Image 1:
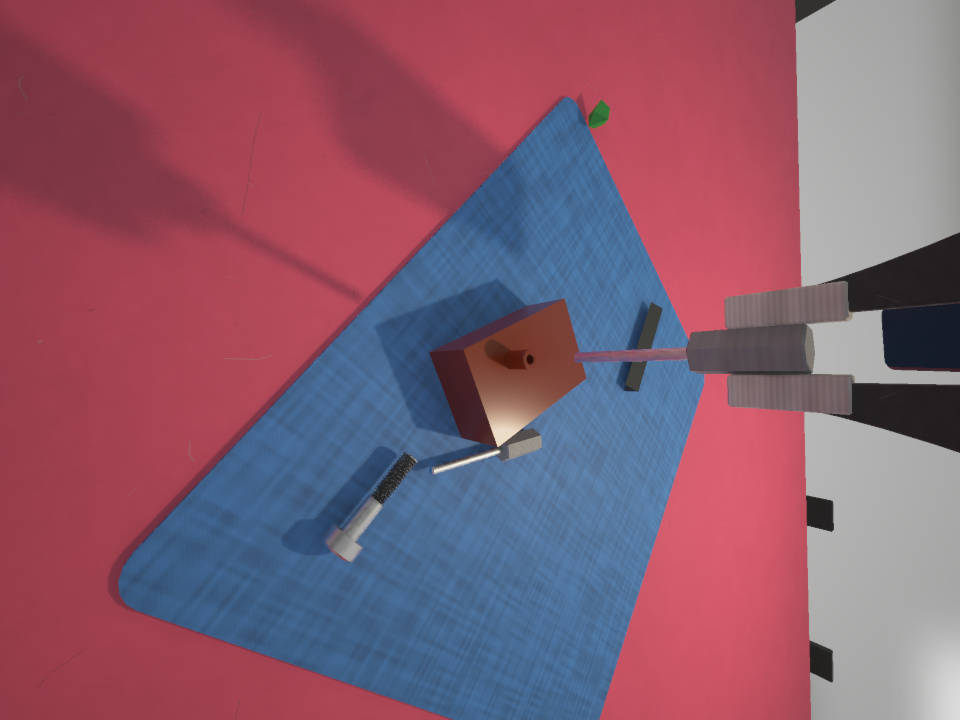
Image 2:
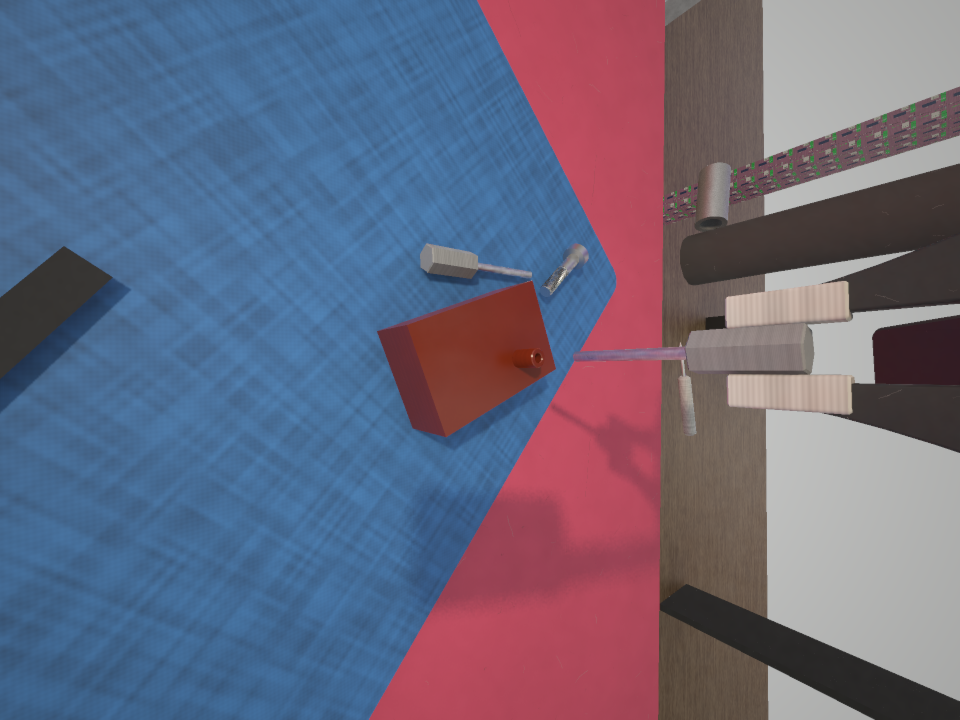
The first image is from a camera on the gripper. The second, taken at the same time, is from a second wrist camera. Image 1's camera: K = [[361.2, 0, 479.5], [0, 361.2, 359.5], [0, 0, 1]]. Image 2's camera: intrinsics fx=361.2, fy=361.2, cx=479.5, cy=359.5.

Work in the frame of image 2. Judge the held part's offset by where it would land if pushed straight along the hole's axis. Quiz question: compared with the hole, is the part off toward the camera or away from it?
Toward it
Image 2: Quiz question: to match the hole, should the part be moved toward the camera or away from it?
Away from it
